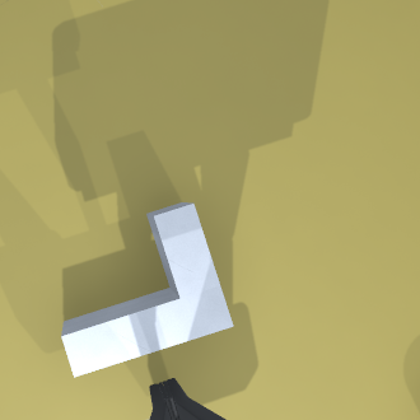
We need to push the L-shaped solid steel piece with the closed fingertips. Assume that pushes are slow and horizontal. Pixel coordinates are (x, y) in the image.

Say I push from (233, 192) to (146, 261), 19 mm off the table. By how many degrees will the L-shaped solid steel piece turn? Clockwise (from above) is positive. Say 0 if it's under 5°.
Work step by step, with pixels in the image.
In the image, it goes mostly left.
The center of mass is at (156, 297).
The push's line passes above the center of mass.
Pushing left, above the center of mass, turns it counterclockwise.
Answer: -21
